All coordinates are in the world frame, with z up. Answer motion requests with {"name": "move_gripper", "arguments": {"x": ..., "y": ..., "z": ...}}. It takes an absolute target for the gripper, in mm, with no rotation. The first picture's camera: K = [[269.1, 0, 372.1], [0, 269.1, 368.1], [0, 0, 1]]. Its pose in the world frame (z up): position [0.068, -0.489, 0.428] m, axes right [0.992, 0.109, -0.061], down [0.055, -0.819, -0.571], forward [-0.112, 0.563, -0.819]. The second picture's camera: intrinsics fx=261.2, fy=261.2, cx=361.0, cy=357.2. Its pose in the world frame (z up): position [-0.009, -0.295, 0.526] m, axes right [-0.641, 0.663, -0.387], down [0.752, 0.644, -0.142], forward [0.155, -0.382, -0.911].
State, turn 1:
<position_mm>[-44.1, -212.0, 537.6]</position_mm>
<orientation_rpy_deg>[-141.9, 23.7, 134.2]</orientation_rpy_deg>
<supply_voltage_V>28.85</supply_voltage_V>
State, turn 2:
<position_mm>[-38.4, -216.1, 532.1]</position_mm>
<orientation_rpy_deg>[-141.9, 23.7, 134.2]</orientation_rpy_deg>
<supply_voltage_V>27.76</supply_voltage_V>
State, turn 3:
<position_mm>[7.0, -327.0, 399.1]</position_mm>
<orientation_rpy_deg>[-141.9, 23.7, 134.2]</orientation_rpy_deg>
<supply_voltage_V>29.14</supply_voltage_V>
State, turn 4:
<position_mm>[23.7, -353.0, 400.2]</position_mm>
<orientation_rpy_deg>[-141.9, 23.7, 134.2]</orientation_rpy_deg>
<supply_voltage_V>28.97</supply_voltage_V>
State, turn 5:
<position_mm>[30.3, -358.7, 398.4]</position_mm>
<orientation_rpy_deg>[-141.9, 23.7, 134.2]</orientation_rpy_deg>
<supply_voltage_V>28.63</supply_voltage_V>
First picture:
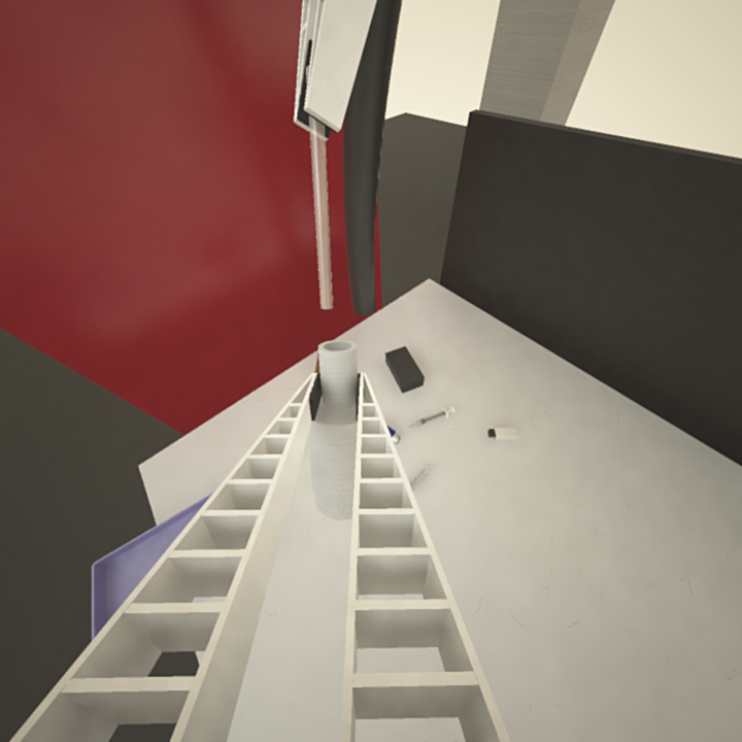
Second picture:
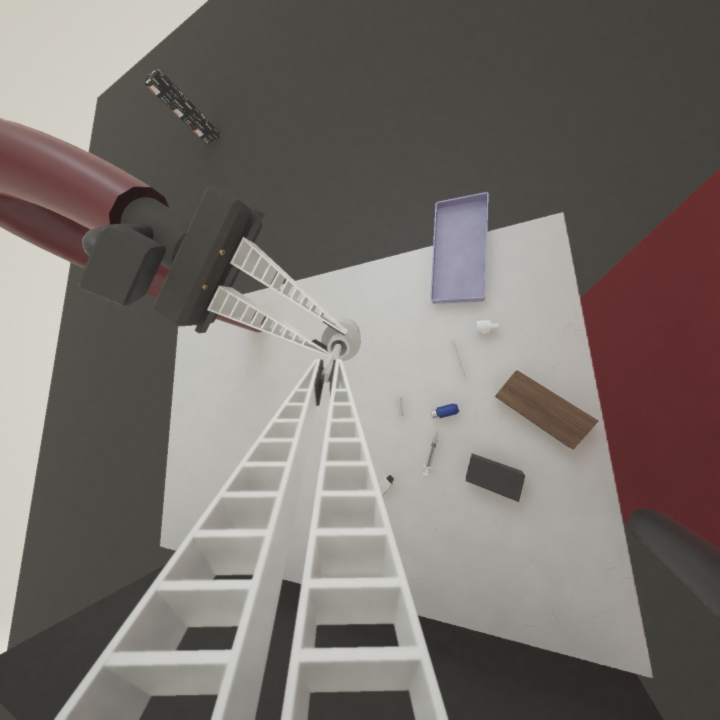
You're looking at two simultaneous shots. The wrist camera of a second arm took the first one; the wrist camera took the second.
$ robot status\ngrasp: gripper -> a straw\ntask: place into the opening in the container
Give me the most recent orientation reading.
[-141.9, 23.7, 134.2]
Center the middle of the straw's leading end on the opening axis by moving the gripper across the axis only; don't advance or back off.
{"name": "move_gripper", "arguments": {"x": 34.2, "y": -357.0, "z": 397.4}}
